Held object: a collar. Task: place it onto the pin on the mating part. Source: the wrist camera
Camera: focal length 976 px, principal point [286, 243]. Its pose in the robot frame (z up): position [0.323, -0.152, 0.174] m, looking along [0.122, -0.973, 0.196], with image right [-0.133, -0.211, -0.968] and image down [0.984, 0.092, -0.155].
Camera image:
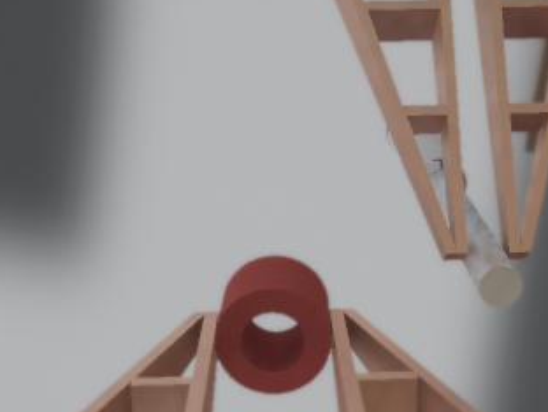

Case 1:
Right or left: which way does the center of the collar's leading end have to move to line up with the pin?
Right
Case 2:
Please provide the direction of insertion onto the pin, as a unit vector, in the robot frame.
[-0.21, -0.94, 0.25]
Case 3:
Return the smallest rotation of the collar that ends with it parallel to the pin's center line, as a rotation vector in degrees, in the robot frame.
[-2, 1, 0]
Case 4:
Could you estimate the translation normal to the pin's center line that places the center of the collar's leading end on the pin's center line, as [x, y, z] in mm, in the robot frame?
[-4.5, -7.4, -31.5]
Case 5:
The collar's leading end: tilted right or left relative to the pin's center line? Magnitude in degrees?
Right, 2°
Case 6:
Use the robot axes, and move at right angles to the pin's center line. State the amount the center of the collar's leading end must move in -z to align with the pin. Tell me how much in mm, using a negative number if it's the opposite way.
+31.5
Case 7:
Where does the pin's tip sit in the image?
[500, 287]
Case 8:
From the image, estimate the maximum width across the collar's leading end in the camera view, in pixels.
107 px
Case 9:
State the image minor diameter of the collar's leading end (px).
97 px
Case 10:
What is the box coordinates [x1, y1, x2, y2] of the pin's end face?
[479, 266, 522, 307]
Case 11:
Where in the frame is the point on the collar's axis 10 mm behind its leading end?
[273, 335]
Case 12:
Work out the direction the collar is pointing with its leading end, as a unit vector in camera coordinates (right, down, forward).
[0.02, -0.34, 0.94]
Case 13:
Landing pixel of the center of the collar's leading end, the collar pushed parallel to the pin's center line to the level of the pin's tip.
[275, 288]
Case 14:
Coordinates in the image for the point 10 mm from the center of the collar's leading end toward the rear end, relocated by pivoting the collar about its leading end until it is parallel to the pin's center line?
[276, 334]
